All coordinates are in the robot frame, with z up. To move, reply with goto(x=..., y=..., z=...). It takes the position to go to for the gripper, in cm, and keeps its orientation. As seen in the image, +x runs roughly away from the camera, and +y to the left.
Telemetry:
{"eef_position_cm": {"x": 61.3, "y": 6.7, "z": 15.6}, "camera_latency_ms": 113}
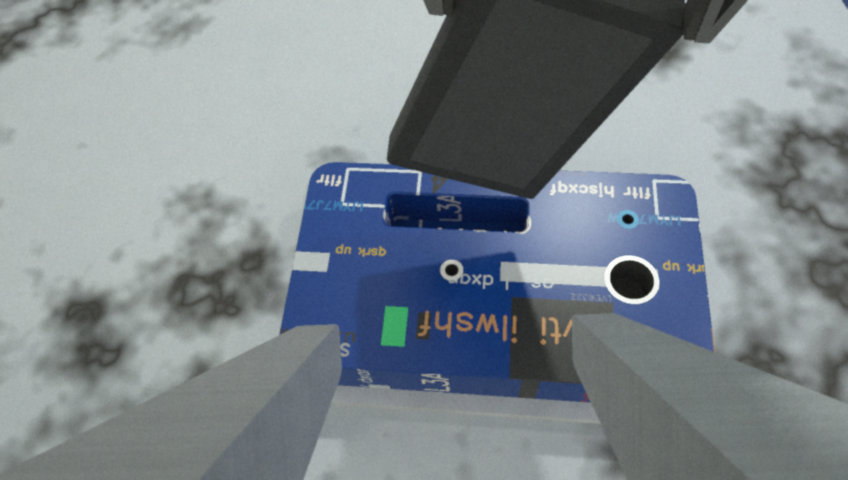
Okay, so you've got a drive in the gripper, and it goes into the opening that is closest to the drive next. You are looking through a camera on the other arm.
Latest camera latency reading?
113 ms
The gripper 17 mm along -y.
goto(x=61.3, y=5.0, z=15.6)
